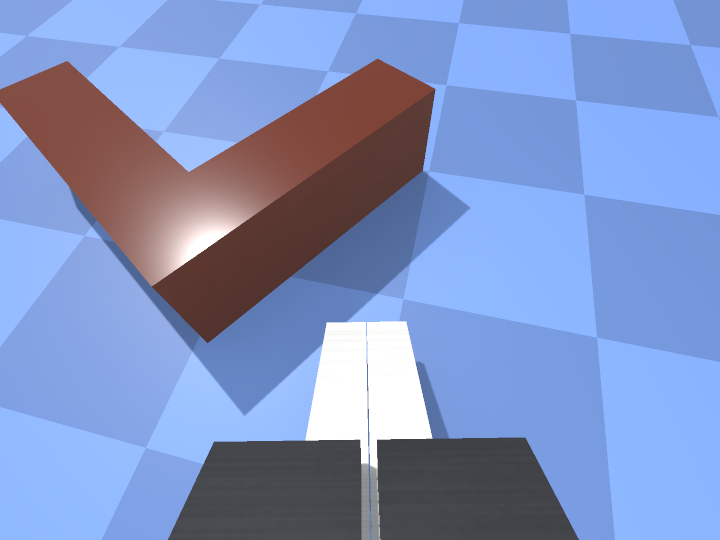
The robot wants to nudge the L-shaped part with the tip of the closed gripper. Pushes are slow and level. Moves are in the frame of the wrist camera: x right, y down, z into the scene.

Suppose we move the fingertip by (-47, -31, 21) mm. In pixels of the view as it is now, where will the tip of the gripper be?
(211, 225)

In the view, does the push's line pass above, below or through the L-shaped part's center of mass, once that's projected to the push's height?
Below it

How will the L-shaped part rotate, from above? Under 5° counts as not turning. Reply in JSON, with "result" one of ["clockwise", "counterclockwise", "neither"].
{"result": "clockwise"}

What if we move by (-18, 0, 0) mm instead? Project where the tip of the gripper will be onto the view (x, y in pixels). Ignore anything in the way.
(293, 340)

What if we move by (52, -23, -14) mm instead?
(608, 244)

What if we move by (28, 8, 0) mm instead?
(479, 370)

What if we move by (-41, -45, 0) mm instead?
(202, 161)
